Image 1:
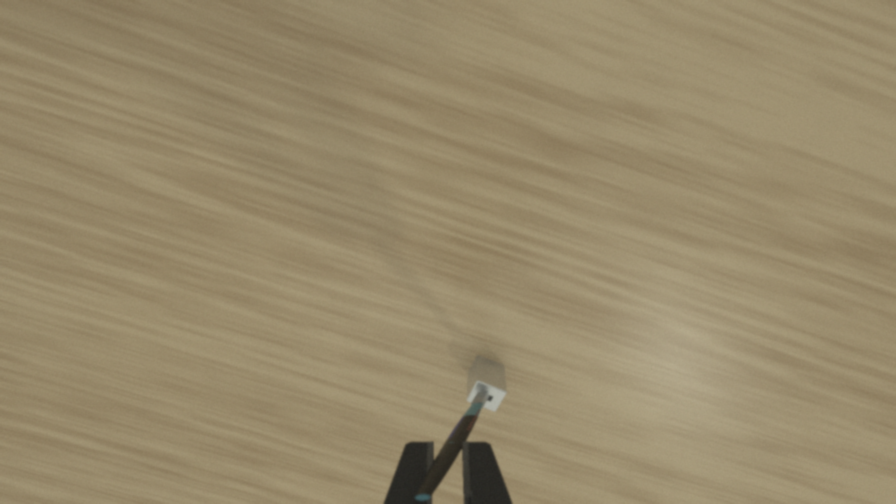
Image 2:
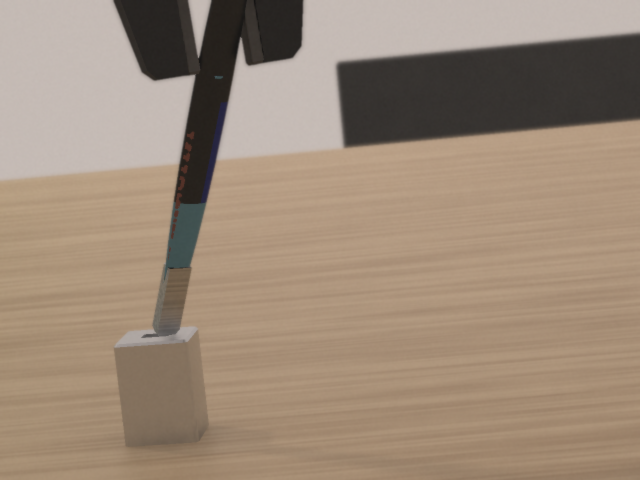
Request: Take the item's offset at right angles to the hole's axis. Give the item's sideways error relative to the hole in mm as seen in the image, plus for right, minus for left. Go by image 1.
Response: -0.9 mm

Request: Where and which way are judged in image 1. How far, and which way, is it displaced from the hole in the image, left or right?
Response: 0.9 mm left

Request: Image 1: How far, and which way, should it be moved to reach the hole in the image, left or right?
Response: 0.9 mm right

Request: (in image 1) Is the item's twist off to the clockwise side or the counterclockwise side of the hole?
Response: counterclockwise

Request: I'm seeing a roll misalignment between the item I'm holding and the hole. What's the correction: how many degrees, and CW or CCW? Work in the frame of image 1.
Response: 39° CW

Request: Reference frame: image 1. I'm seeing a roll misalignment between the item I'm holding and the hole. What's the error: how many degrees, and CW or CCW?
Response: 39° CCW

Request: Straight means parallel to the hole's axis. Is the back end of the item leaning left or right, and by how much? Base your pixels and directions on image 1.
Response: Left, 12°

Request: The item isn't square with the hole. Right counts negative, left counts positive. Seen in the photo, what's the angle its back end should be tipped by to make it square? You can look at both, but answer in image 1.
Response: -12°

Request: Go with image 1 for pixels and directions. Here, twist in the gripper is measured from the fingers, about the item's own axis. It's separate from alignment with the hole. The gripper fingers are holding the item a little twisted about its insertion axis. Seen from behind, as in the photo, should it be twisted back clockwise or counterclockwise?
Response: Clockwise

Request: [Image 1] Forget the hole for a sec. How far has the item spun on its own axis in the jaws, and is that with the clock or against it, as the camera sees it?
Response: 13 degrees against the clock

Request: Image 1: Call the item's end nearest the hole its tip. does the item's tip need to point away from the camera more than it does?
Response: no

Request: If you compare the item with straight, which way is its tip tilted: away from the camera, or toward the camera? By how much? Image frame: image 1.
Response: Away from the camera, 18 degrees

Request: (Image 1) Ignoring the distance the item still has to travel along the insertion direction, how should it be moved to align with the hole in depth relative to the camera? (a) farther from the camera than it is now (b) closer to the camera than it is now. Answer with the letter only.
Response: a

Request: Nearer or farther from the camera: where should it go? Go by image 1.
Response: farther
